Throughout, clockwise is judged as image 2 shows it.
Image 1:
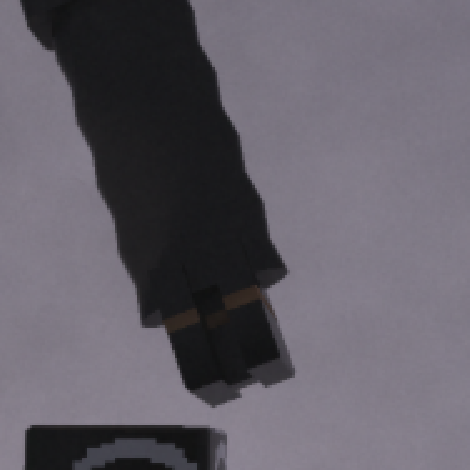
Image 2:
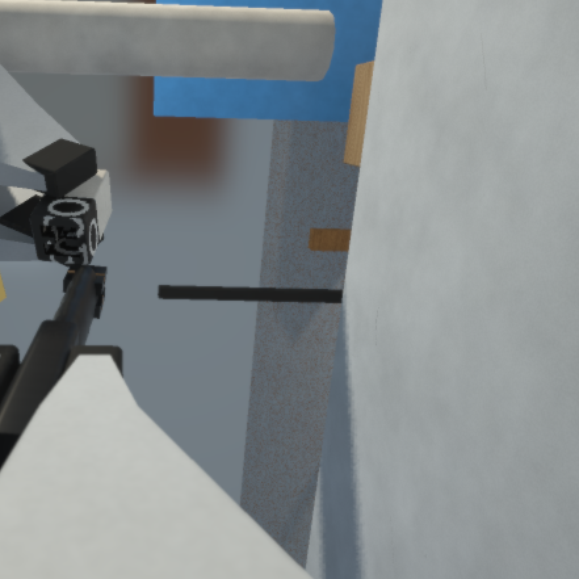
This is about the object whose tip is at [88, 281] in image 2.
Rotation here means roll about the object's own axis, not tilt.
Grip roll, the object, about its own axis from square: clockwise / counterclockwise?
clockwise
